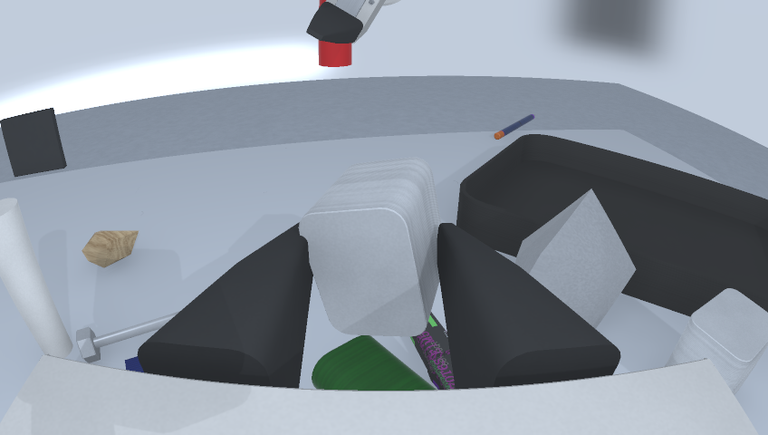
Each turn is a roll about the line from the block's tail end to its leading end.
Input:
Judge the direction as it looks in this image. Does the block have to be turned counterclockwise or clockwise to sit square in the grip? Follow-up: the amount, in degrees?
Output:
14 degrees clockwise

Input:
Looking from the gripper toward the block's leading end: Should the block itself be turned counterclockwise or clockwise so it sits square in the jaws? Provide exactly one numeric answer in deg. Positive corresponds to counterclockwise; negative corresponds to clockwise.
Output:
-14

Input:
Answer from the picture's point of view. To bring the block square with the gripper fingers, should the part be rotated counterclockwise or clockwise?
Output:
clockwise

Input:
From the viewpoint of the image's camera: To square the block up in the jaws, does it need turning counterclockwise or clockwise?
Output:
clockwise
